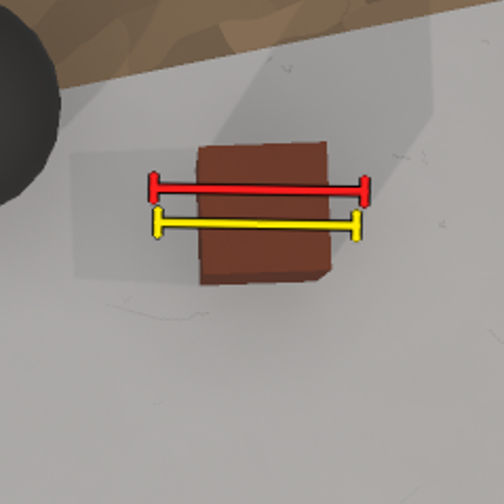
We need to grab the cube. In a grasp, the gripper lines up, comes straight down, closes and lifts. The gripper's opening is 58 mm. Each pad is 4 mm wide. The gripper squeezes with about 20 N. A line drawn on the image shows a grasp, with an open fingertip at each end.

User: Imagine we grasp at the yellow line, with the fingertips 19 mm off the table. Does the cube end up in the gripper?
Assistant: Yes.
